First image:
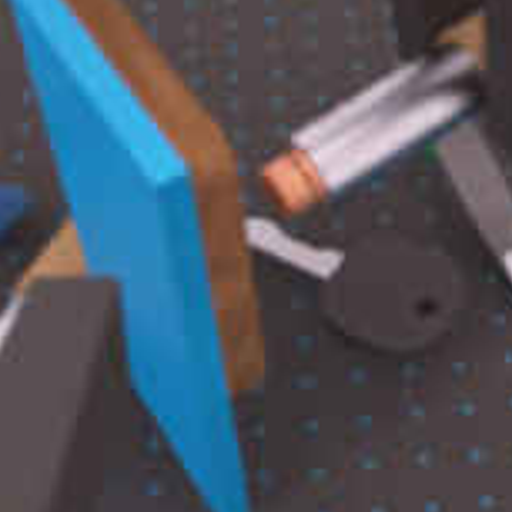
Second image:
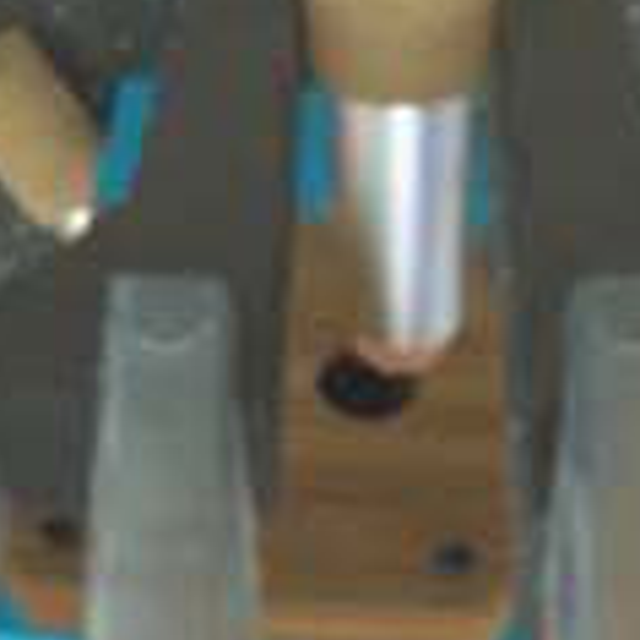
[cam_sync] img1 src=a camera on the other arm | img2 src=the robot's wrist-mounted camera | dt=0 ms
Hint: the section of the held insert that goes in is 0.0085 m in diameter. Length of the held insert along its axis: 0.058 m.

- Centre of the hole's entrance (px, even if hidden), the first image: (211, 222)
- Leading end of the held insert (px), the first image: (274, 195)
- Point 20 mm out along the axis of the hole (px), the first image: (328, 167)
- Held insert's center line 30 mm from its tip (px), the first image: (435, 94)
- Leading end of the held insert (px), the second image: (401, 339)
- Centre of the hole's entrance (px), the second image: (366, 383)
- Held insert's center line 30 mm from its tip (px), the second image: (401, 104)
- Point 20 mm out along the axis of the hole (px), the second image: (378, 233)
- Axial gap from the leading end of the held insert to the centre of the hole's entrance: 9.3 mm
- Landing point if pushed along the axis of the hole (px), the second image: (394, 405)
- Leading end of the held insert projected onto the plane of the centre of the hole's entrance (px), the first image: (218, 222)
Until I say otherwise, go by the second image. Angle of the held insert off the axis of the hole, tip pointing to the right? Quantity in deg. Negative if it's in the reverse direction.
4
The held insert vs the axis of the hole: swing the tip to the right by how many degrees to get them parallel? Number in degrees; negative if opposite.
-4
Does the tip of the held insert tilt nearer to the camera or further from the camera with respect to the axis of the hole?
Further
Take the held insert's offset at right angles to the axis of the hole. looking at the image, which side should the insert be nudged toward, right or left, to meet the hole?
left
